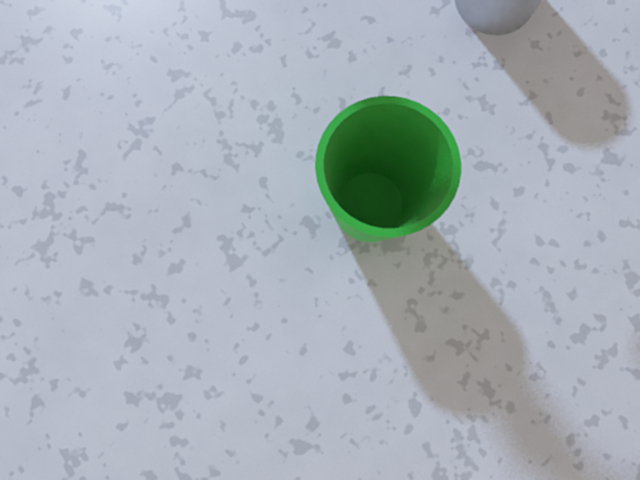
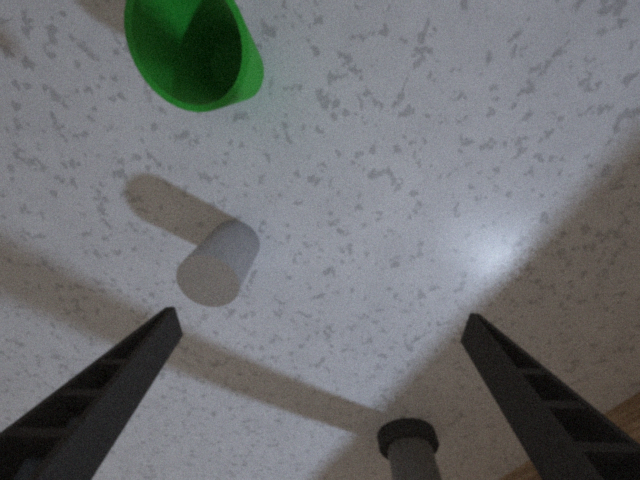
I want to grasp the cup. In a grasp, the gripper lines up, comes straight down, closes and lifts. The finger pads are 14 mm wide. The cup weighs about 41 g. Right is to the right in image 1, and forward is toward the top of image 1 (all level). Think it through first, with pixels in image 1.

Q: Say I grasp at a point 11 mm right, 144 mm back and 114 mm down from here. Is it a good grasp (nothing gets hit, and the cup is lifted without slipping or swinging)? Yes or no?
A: Open fingertips: (253, 191) and (461, 280)
Their height above the table: 46 mm
Way in: clear.
The fingers overlap it by 31 mm from their tips.
They meet a corner or a slope.
That's too steep for friction to hold.
Answer: No
